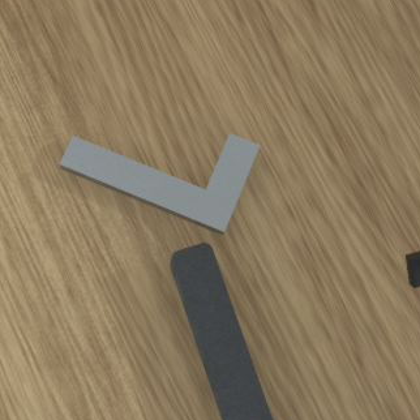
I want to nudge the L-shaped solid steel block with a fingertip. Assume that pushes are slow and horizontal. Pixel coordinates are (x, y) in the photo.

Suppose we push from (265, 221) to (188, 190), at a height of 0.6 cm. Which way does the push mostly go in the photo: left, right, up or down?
left

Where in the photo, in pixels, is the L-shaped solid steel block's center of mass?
(170, 181)

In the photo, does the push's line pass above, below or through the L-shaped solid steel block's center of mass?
Through it

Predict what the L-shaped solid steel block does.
It slides along with almost no turn.
